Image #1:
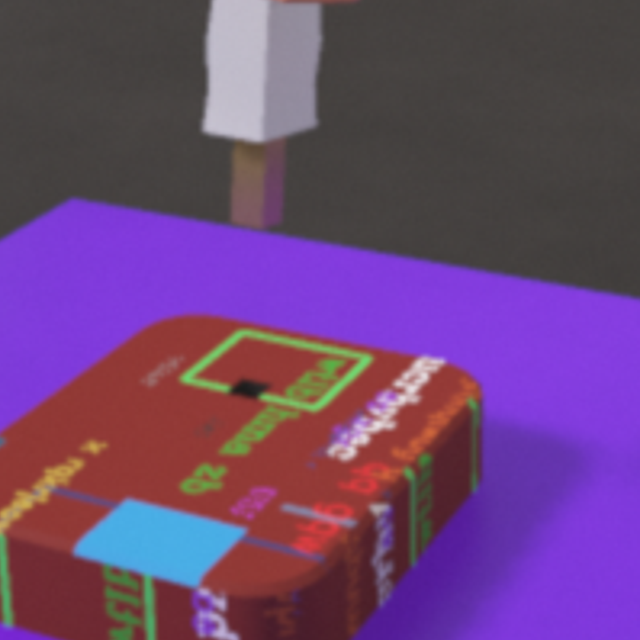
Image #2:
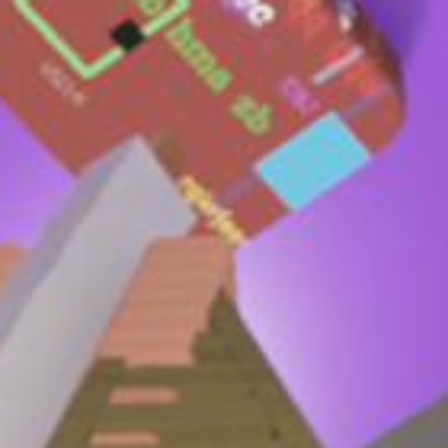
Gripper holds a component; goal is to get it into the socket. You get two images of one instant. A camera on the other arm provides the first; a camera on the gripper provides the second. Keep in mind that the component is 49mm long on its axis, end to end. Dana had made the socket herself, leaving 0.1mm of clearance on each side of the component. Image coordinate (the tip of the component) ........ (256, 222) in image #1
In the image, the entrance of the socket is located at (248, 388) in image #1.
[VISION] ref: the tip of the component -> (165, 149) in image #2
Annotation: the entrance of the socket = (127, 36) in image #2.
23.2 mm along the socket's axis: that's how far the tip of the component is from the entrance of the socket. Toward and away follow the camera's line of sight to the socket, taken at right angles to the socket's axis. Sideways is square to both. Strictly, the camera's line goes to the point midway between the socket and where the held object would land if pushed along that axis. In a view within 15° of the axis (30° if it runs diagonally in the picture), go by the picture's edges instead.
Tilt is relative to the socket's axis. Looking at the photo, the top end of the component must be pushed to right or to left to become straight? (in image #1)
left

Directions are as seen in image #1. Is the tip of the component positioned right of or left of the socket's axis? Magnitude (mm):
1.4 mm right

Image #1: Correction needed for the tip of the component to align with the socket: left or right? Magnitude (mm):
1.4 mm left

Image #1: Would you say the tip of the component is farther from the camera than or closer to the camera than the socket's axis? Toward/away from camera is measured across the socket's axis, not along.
Closer

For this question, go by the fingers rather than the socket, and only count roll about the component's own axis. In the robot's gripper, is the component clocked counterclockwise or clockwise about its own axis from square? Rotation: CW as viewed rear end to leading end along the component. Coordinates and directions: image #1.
Counterclockwise

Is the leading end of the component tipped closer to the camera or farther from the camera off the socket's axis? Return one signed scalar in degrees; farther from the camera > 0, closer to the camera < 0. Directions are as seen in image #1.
-7

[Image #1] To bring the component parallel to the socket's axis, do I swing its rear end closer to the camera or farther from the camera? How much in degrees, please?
7° closer

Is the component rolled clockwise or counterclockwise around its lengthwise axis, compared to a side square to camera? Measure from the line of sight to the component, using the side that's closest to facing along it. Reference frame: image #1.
Clockwise
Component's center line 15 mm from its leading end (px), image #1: (263, 77)
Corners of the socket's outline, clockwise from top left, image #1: (224, 393), (242, 378), (273, 384), (255, 400)
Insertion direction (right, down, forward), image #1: [0.01, 0.95, 0.32]
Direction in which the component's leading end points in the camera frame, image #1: [-0.06, 0.98, 0.20]
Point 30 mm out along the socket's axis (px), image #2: (65, 168)
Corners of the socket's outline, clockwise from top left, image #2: (106, 33), (129, 16), (149, 38), (126, 55)
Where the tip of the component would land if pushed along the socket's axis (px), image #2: (196, 50)
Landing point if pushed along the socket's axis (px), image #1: (262, 427)

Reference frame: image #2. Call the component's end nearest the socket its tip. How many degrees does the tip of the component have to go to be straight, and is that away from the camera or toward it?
5°, toward the camera

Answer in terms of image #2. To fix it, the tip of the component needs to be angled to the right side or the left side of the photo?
It needs to be angled to the left side.

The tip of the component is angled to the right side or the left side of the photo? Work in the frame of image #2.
It is angled to the right side.
